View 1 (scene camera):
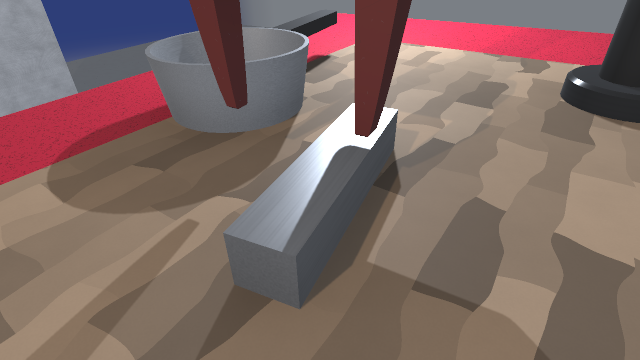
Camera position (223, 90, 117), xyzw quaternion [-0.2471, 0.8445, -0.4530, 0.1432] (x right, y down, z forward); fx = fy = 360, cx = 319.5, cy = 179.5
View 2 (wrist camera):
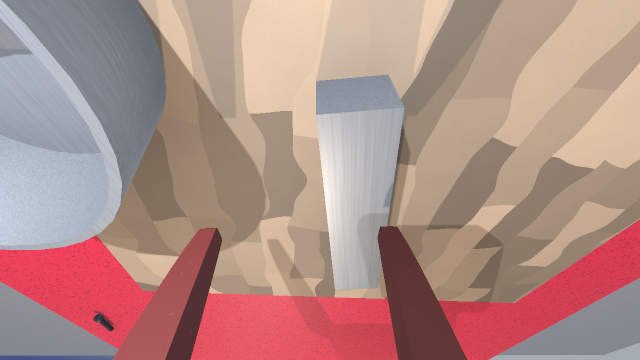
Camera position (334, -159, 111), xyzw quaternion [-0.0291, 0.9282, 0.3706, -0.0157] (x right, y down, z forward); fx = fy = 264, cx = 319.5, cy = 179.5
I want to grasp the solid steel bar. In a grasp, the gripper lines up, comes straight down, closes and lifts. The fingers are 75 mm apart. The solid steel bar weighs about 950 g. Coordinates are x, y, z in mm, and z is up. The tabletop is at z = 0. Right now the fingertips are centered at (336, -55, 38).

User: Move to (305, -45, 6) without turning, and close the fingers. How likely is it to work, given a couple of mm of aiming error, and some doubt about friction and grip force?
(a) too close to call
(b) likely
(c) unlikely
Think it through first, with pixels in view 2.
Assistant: Open fingertips: (291, 200) and (418, 199)
Their height above the table: 6 mm
Way in: clear.
The fingers overlap it by 22 mm from their tips.
Width at the pads: 31 mm
Once gripped, the pads press on it head-on.
Weight: about 950 g
Center of mass: (354, 210), 1 mm horizontally from the middle of where it's gripped
The pads can hold that.
Answer: b

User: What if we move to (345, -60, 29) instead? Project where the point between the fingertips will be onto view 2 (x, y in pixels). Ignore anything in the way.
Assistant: (281, 211)

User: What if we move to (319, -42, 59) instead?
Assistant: (334, 289)
